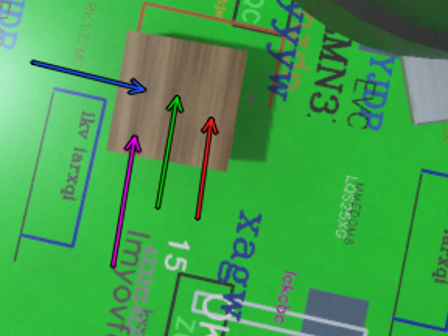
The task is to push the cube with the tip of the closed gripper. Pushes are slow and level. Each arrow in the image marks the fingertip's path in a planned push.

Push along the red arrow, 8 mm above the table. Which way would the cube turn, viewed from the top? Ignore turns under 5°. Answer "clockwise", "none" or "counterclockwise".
counterclockwise
